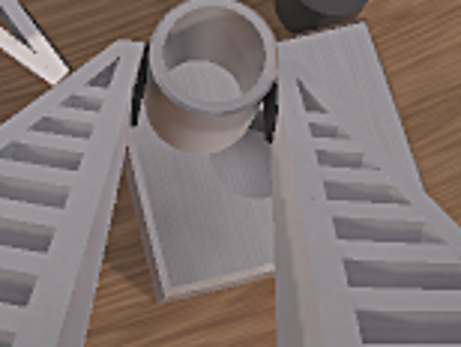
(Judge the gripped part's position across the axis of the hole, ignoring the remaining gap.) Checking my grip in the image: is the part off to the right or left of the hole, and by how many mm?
Left, 17.5 mm
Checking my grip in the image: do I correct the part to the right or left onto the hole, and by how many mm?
Right, 17.5 mm
